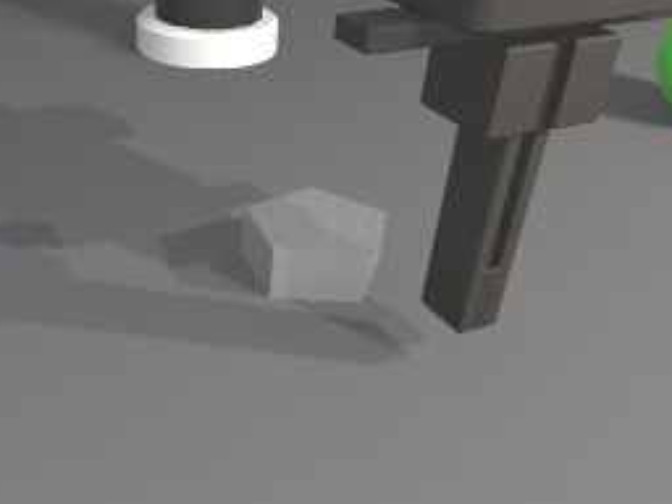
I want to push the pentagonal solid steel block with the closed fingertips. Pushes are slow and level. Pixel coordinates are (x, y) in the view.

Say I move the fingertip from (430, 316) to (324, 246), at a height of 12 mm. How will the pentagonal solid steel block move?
It slides along with almost no turn.
